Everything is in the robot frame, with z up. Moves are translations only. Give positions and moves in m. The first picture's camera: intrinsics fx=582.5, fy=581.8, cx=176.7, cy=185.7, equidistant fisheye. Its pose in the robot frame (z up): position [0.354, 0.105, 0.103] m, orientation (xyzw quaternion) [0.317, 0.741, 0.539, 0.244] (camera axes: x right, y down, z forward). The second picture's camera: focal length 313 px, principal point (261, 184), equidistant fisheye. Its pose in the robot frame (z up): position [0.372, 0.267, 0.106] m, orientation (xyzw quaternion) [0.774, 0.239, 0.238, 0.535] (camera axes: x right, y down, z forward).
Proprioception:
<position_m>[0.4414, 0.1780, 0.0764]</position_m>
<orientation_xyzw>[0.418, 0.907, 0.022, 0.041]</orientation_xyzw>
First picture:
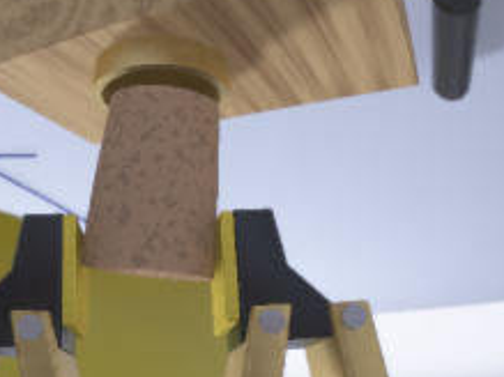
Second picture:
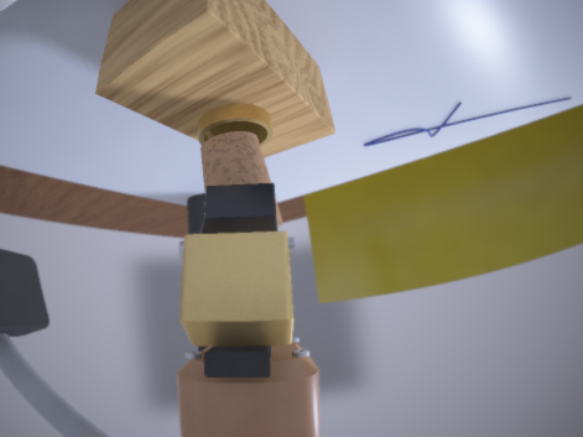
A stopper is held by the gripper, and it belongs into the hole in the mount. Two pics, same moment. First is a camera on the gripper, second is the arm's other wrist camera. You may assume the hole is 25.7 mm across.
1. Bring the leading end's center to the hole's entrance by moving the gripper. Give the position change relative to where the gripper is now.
[0.0027, 0.0011, -0.0031]
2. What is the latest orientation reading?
[0.418, 0.907, 0.022, 0.041]
